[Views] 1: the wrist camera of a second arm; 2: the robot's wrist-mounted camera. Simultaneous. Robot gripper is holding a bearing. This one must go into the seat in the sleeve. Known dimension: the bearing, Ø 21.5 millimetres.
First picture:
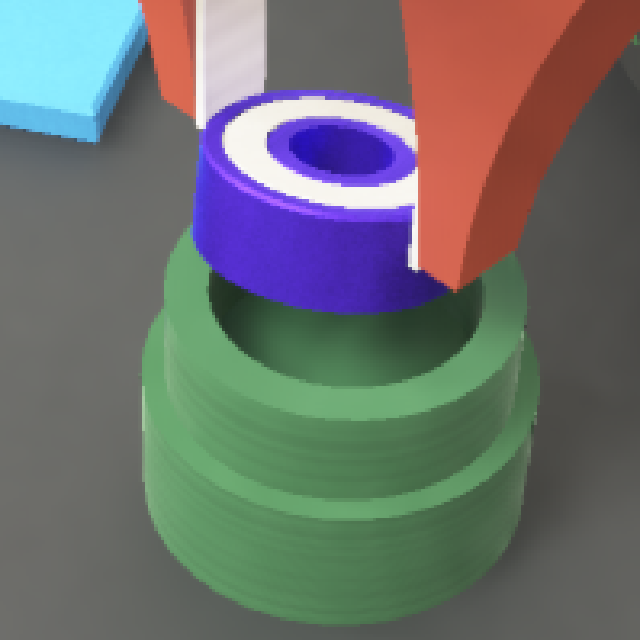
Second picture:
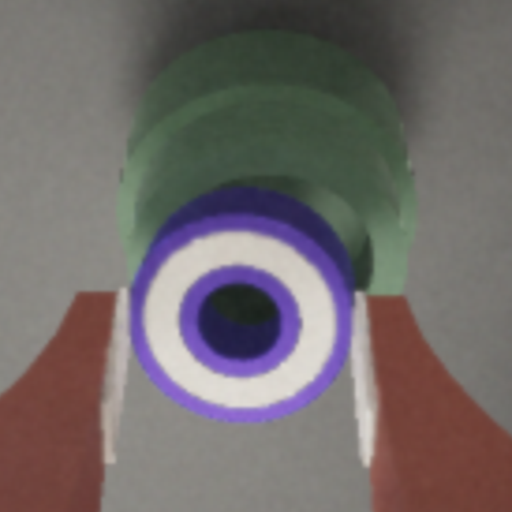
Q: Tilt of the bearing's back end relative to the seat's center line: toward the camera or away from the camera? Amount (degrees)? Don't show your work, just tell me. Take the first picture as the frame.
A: 13° away

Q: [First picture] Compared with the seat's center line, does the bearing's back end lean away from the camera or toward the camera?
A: away

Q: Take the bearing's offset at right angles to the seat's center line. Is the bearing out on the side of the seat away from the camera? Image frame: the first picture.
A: Yes

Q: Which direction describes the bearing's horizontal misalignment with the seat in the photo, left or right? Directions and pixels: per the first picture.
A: Left

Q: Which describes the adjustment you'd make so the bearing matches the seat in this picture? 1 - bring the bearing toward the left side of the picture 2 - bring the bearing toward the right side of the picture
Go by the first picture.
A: 2

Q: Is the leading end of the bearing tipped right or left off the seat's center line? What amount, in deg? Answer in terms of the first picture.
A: 4° left

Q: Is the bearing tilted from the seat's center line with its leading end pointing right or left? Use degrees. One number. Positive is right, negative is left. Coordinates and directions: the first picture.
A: -4
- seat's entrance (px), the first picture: [346, 289]
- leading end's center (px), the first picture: [328, 242]
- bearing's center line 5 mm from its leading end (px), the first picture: [336, 185]
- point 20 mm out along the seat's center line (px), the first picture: [360, 85]
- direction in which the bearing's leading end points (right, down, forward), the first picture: [-0.13, 0.80, 0.58]
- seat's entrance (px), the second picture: [268, 265]
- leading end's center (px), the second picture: [248, 288]
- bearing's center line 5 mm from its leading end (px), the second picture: [242, 309]
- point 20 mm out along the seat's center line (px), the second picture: [269, 396]
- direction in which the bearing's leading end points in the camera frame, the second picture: [0.04, -0.27, 0.96]
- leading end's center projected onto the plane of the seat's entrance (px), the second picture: [248, 266]
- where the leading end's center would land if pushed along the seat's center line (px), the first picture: [326, 277]

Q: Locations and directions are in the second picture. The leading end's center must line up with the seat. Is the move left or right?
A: right

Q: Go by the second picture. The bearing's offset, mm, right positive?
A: -2.0 mm
